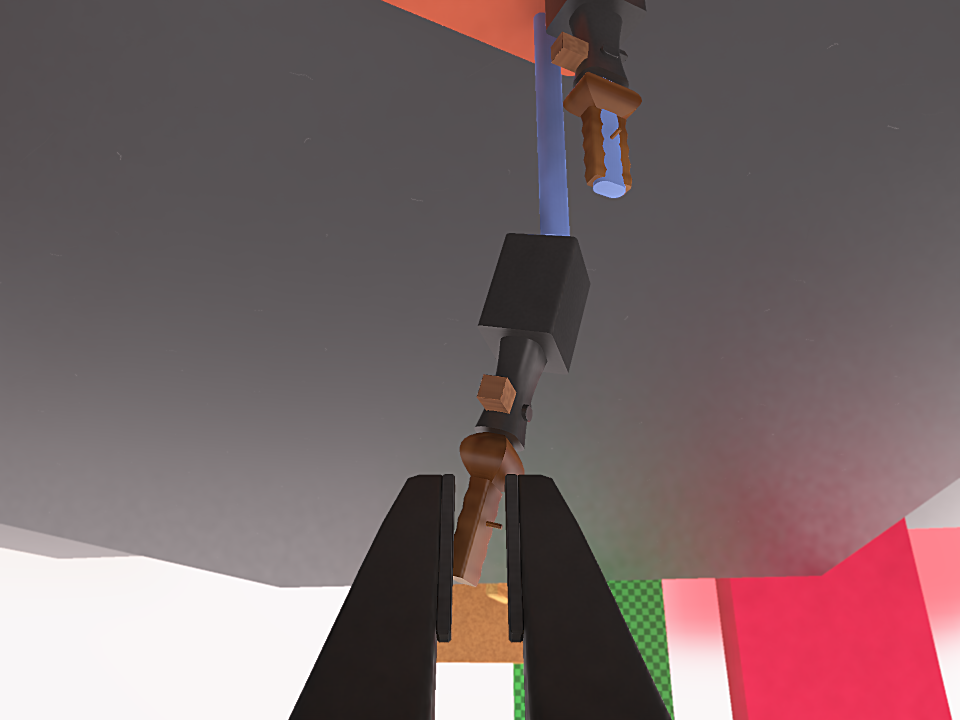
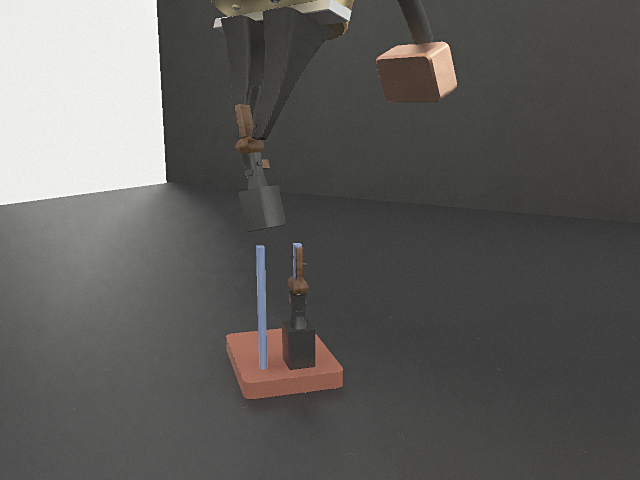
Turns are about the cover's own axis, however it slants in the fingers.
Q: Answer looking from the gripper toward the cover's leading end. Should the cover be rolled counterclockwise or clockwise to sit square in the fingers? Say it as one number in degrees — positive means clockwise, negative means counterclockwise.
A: 17.5

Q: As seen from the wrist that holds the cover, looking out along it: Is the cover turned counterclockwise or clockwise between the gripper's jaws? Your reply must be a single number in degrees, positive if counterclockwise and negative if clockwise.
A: 17.5

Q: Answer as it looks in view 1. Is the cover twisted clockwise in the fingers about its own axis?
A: No
